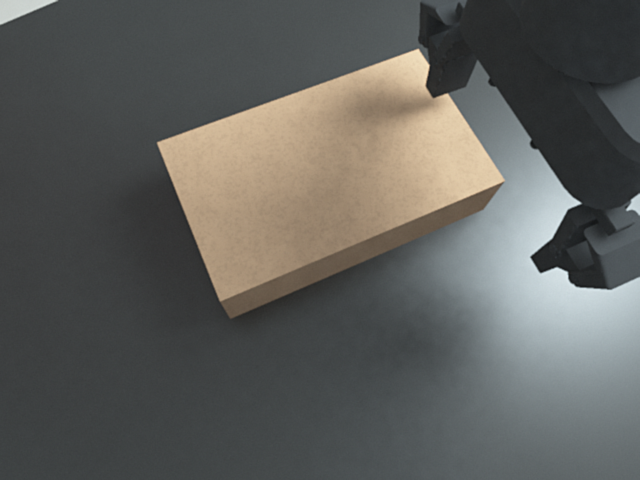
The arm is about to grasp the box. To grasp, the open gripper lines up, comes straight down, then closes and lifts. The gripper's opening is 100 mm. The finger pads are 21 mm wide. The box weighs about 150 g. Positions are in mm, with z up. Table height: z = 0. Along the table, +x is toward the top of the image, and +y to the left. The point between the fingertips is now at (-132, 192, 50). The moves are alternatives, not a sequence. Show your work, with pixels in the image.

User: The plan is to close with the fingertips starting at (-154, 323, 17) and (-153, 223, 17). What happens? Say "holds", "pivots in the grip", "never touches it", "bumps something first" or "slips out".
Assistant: Open fingertips: (249, 227) and (427, 226)
Their height above the table: 17 mm
Way in: a finger hits the box at (243, 231).
Answer: bumps something first

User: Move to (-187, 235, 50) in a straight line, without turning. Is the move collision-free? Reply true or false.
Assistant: Path of the gripper's tip: (495, 165) to (423, 264)
Height above the table: 50 mm to 50 mm
Nothing is in the way.
Answer: true

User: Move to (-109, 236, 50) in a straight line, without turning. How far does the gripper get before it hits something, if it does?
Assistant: Path of the gripper's tip: (495, 165) to (409, 126)
Height above the table: 50 mm to 50 mm
Nothing is in the way.
Answer: All the way
